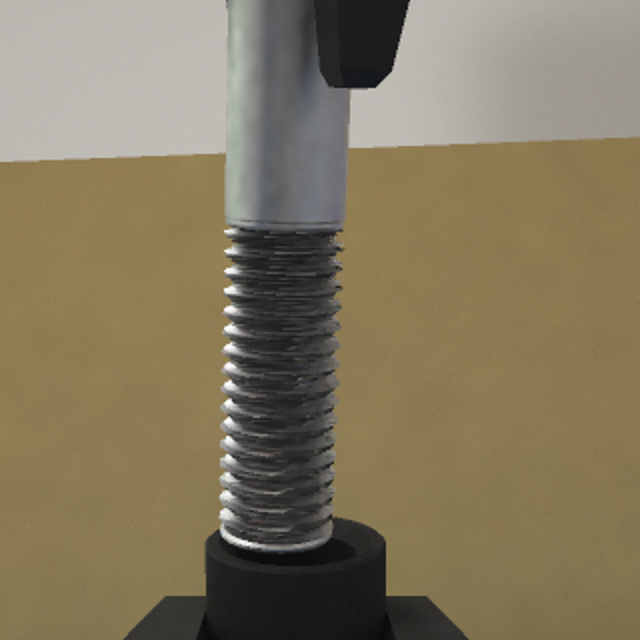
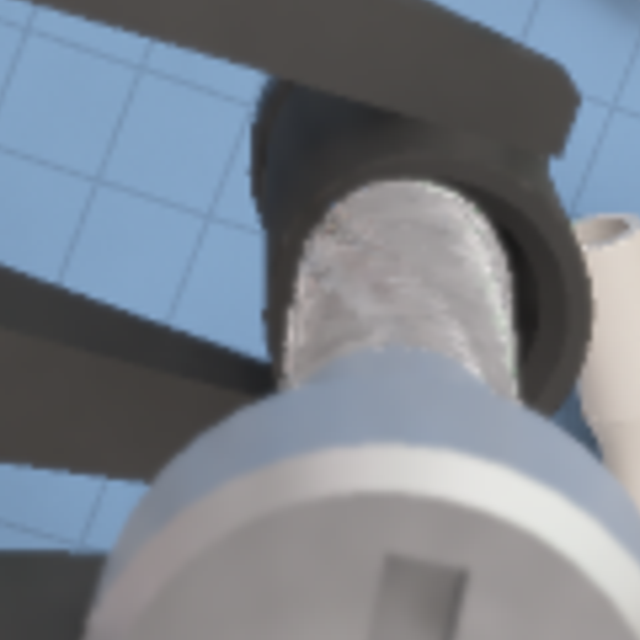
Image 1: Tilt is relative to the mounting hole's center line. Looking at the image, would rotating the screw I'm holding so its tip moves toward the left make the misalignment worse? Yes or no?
Yes
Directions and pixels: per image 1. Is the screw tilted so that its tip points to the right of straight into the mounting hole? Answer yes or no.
no
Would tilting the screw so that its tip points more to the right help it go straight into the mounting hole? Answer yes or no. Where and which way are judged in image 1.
yes
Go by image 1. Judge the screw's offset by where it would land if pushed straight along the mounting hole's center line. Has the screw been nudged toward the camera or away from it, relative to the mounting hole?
Toward it
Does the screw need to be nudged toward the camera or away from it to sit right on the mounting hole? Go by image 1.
Away from it
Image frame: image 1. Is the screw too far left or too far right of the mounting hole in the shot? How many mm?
Left, 2.7 mm
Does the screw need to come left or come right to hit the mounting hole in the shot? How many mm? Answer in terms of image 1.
Right, 2.7 mm
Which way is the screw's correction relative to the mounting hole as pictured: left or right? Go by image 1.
Right
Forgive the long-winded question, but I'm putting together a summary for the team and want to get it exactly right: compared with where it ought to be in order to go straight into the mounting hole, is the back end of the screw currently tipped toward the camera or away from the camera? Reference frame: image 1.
Toward
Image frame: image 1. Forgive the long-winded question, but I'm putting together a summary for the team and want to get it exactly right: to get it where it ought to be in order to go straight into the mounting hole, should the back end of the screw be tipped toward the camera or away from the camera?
Away
